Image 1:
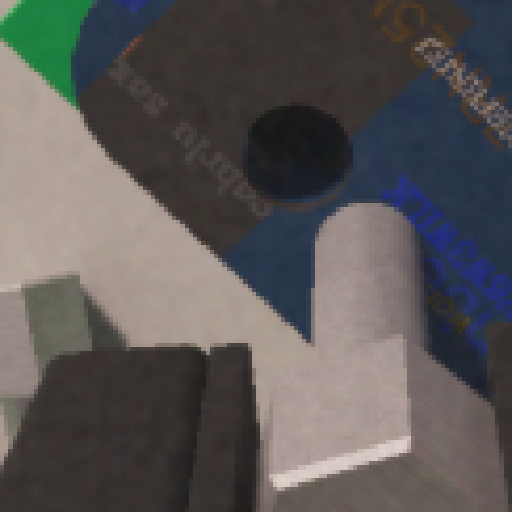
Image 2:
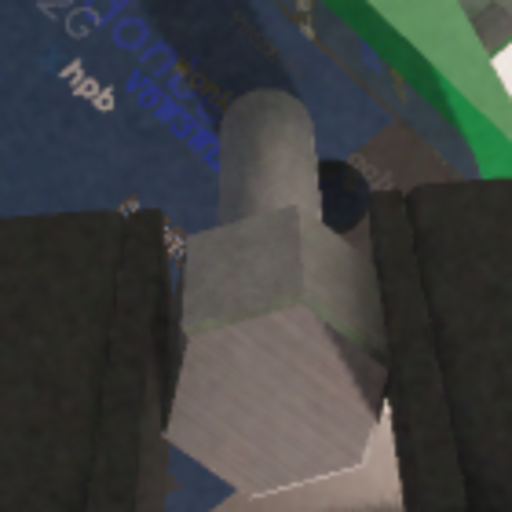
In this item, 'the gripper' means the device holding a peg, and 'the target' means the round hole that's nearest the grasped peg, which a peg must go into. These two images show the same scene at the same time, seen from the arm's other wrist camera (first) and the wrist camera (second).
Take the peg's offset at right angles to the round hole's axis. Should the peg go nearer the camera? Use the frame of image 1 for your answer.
Yes

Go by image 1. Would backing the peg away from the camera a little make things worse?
Yes

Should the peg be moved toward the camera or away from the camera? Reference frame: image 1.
toward the camera

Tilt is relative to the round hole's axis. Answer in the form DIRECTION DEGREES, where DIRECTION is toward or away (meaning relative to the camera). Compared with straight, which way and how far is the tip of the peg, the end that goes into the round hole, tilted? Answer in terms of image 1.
toward 4

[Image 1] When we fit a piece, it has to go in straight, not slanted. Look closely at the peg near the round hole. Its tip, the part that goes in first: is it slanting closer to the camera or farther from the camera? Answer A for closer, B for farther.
A

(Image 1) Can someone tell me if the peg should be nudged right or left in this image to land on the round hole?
It should be nudged left.
